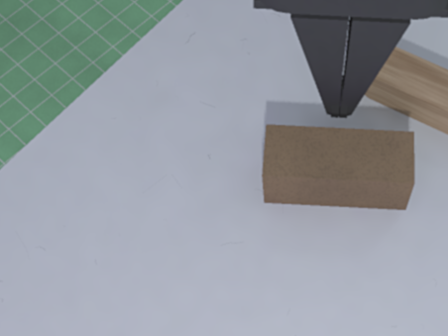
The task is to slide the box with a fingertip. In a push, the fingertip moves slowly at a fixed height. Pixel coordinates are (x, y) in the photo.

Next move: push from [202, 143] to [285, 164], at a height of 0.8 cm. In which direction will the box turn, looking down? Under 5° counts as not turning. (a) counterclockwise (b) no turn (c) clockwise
b
